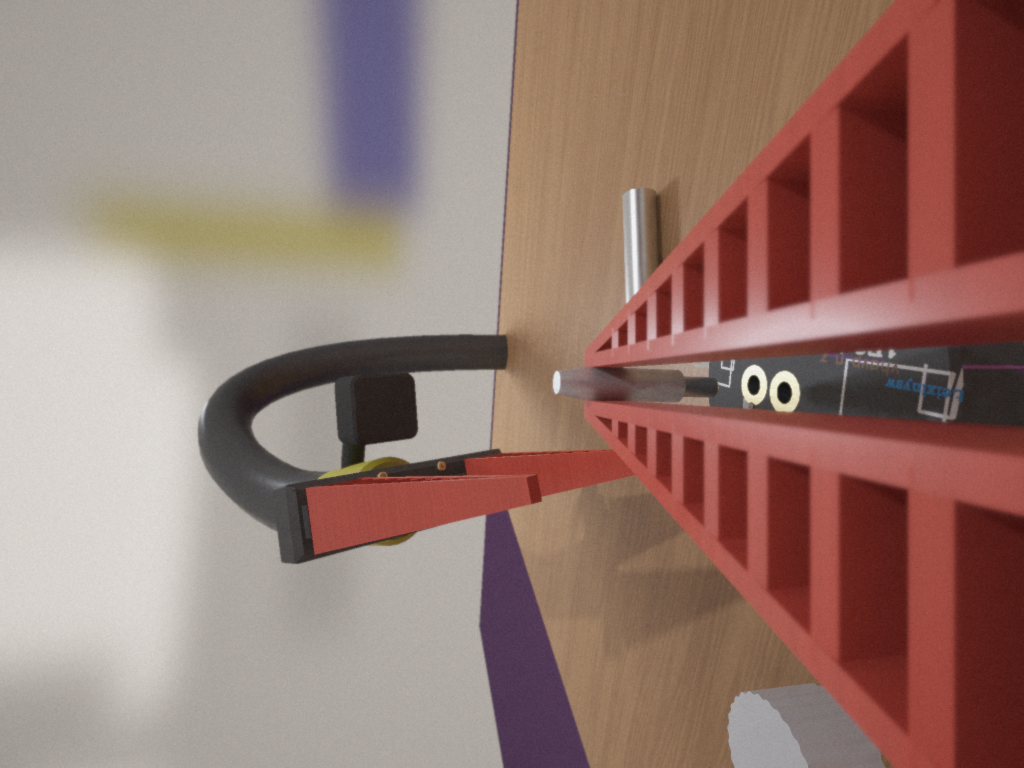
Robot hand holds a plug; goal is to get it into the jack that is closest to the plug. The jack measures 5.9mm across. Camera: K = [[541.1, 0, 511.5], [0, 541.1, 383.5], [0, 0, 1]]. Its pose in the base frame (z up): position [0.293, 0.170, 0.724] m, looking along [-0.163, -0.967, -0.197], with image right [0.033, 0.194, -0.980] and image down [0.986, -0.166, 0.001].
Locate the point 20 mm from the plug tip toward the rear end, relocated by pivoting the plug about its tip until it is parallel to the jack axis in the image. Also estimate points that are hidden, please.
(643, 387)
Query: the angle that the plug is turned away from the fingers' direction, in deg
87.8°
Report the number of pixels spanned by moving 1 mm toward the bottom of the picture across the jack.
3.7
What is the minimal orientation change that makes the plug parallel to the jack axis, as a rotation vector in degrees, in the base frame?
[1, 2, 0]
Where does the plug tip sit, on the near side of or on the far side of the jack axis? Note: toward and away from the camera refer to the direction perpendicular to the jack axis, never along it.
Near side
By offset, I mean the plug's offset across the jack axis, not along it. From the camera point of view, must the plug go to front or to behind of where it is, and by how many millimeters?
To behind, 1.6 mm
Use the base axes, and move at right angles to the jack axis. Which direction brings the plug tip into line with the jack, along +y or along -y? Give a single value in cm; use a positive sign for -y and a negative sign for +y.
0.15
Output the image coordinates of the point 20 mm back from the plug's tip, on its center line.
(644, 385)
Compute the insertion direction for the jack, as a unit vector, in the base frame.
[0.00, 0.00, -1.00]
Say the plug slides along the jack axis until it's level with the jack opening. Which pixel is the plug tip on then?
(757, 387)
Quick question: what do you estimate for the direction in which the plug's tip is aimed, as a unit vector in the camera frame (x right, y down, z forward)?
[0.98, 0.03, 0.22]
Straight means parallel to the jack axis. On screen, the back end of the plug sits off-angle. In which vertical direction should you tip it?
Down
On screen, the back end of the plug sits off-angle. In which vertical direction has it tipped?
Up
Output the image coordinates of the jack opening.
(753, 385)
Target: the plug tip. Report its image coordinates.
(714, 387)
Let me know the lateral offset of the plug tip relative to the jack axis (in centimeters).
0.17 cm
